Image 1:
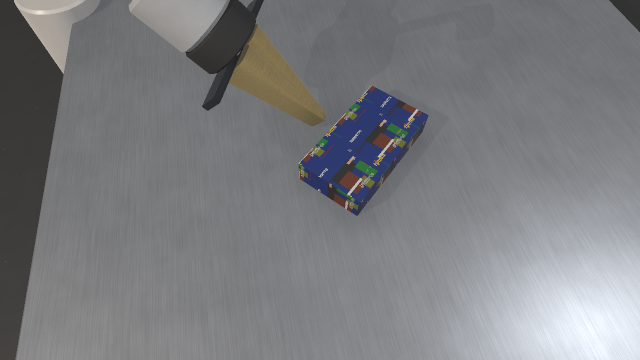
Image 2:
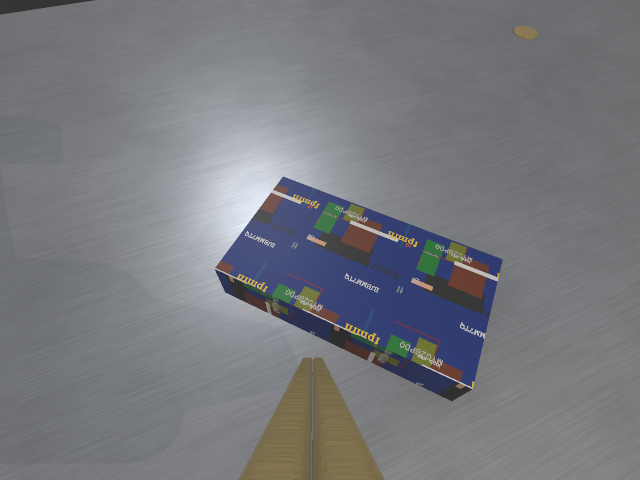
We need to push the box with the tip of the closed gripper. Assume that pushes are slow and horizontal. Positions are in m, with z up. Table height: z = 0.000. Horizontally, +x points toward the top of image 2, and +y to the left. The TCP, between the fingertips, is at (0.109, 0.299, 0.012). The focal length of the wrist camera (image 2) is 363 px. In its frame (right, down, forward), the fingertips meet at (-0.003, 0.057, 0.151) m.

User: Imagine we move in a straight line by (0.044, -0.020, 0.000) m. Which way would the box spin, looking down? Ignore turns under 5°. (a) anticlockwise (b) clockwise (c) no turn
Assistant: c
